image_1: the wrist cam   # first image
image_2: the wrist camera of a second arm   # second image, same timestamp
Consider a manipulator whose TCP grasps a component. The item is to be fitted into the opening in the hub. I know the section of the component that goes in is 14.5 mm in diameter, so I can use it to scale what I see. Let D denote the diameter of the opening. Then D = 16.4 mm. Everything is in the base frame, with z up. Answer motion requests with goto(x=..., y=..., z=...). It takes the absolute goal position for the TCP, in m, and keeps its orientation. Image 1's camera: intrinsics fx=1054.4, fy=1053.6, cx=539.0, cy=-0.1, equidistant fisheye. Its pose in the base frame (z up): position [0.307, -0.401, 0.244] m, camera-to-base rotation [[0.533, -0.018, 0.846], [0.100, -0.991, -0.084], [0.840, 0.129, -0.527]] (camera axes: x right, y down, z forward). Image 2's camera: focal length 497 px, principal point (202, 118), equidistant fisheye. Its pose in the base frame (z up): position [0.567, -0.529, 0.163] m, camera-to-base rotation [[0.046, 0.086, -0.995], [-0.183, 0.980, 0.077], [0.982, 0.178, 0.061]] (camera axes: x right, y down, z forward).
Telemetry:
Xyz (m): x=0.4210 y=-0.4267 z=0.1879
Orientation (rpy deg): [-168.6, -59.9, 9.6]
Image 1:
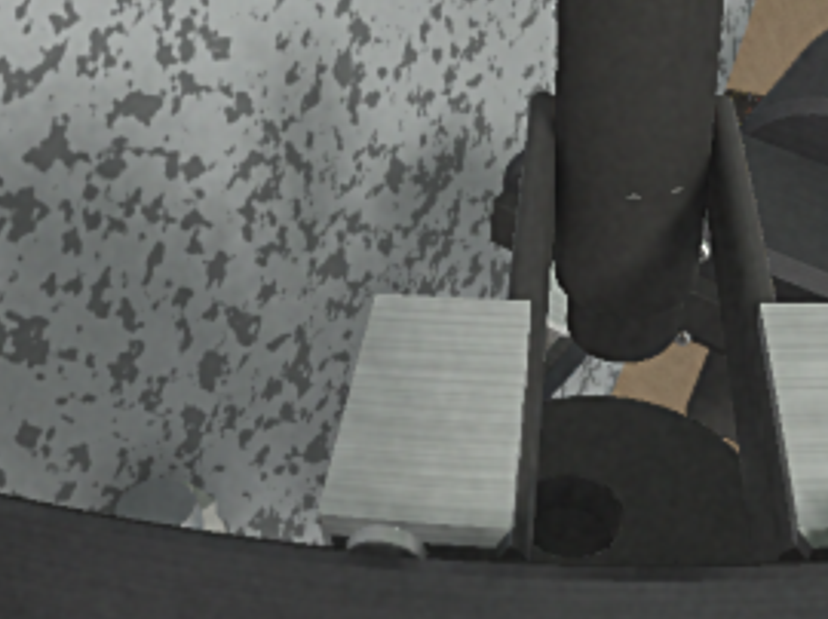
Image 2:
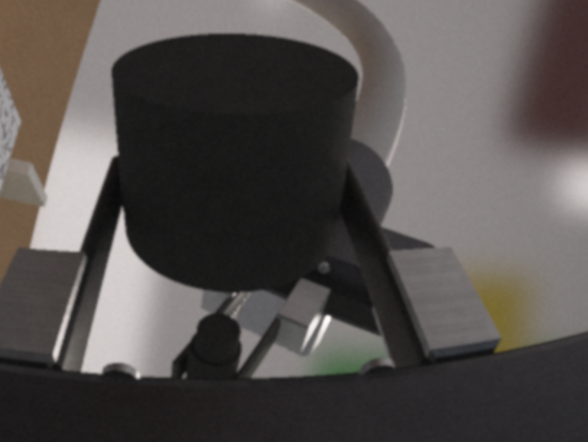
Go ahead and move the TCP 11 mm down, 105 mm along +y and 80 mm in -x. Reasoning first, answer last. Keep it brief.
Now at x=0.4210 y=-0.4267 z=0.1879
Move by x=-0.0800 y=0.1050 z=-0.0110
x: 0.4210 - 0.0800 = 0.3410
y: -0.4267 + 0.1050 = -0.3217
z: 0.1879 - 0.0110 = 0.1769
Answer: goto(x=0.3410, y=-0.3217, z=0.1769)
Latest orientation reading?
[-168.6, -59.9, 9.6]
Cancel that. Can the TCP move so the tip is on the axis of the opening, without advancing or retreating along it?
goto(x=0.4207, y=-0.4262, z=0.1849)
